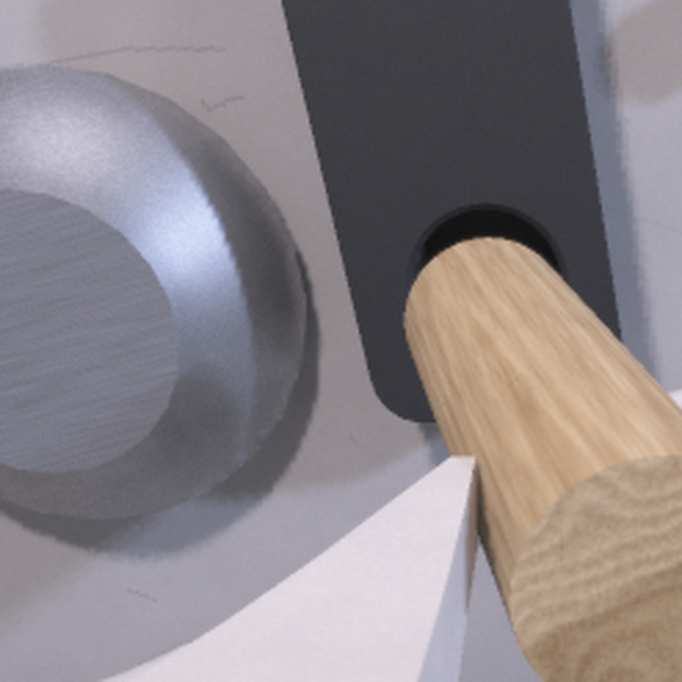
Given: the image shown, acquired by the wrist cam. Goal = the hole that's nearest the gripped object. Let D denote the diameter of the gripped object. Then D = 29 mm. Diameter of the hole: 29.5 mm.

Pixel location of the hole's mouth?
(486, 284)

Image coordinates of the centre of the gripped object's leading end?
(487, 319)

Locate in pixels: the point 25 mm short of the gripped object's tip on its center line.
(512, 361)

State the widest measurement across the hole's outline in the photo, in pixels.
149 px

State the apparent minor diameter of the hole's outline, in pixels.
144 px

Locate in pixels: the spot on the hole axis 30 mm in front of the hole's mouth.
(478, 325)

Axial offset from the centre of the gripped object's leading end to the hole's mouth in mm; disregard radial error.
Hard to tell when looking along the axis: probably 22 to 48 mm. A side view would settle it.

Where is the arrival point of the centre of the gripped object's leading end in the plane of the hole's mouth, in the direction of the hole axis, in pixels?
(494, 280)

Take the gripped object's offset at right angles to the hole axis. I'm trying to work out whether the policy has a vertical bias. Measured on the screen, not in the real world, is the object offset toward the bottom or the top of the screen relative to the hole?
Top

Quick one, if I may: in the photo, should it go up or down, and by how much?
Down, 0.9 mm

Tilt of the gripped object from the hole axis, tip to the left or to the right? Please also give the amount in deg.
left, 12°

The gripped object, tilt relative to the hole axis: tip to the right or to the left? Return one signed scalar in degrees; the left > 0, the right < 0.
12

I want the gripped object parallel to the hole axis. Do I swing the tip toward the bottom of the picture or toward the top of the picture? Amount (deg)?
0°

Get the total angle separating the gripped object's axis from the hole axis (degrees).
12°
